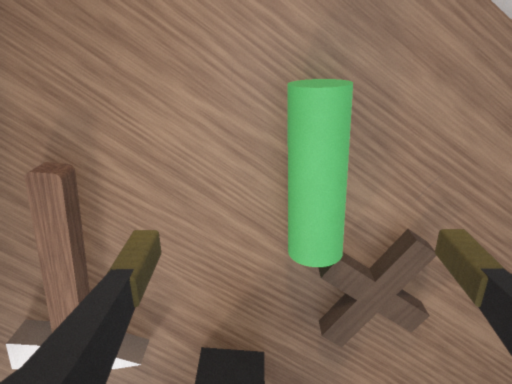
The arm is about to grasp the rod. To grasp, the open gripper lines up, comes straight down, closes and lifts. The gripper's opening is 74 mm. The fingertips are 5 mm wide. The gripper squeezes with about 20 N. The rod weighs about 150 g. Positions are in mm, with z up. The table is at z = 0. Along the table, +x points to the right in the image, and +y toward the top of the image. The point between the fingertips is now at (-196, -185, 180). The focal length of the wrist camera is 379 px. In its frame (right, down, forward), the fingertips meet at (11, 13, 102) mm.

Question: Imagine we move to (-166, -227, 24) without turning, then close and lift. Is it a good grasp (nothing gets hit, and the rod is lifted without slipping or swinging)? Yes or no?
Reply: Yes

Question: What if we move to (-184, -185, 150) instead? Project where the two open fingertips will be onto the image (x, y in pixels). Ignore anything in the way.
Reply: (217, 197) and (434, 196)

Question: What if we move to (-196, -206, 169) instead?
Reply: (175, 280) and (408, 279)
